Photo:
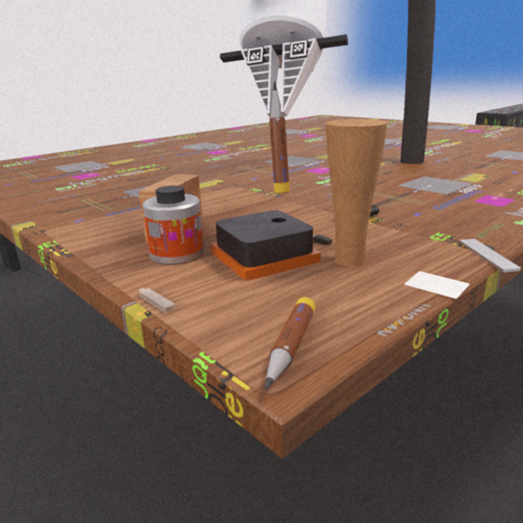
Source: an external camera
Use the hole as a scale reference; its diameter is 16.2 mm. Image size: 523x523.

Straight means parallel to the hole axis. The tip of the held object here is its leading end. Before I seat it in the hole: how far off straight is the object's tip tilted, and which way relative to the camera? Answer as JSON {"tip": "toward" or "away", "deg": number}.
{"tip": "toward", "deg": 7}

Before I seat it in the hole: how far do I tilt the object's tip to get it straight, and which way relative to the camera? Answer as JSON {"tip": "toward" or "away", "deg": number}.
{"tip": "away", "deg": 7}

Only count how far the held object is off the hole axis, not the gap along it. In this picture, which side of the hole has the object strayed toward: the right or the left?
It has strayed toward the right.

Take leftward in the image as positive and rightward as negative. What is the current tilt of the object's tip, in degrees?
-3°

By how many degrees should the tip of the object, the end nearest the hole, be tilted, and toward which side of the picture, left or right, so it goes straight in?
3° to the left
